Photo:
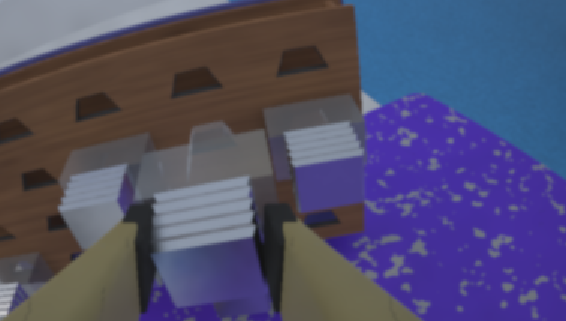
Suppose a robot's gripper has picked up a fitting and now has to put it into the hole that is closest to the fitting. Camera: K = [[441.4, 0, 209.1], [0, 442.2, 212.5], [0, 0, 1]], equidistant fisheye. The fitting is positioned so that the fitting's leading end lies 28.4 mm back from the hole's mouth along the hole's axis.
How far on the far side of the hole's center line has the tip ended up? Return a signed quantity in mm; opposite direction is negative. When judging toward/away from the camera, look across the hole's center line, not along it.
6.5
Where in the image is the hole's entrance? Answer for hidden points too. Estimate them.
(193, 81)
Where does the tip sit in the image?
(210, 132)
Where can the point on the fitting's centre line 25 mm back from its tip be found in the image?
(210, 173)
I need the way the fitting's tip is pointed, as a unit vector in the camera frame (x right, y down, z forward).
[0.00, -0.66, 0.75]
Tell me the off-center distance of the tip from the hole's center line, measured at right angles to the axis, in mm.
9.6
